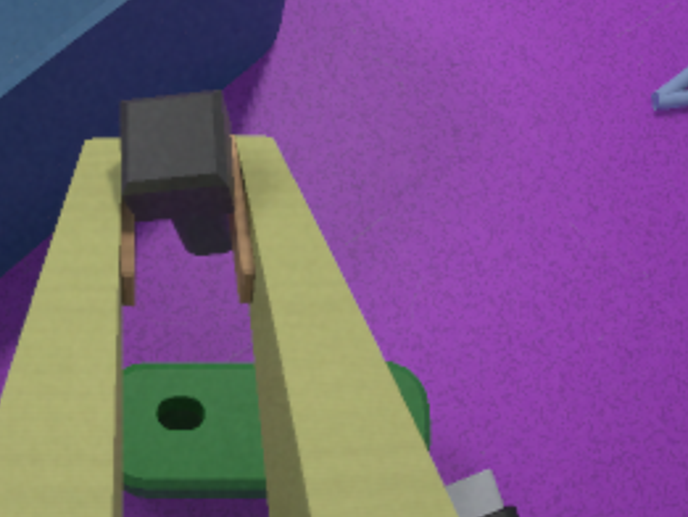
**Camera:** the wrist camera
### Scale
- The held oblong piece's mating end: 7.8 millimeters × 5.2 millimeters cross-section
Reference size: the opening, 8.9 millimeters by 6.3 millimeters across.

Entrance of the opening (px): (180, 413)
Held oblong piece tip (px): (210, 236)
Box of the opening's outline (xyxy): [157, 397, 204, 430]
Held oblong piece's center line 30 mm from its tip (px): (171, 140)
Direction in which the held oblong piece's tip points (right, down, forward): [0.19, 0.38, 0.91]

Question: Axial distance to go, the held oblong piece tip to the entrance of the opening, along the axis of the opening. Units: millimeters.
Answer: Hard to tell when looking along the axis: probably 48 to 65 mm. A side view would settle it.
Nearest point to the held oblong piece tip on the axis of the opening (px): (184, 342)
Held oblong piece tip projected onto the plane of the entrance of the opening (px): (199, 338)

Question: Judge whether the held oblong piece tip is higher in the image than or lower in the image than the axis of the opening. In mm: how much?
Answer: Higher, 14.7 mm

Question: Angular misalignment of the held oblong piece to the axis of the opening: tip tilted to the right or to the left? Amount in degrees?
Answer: Right, 10°

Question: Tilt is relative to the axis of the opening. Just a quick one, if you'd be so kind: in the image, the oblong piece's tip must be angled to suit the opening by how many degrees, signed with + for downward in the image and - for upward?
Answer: +2°

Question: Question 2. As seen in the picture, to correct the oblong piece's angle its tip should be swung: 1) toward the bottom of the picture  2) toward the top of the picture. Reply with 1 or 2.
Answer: 1

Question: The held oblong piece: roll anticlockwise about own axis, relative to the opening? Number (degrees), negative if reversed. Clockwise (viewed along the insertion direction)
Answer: 2
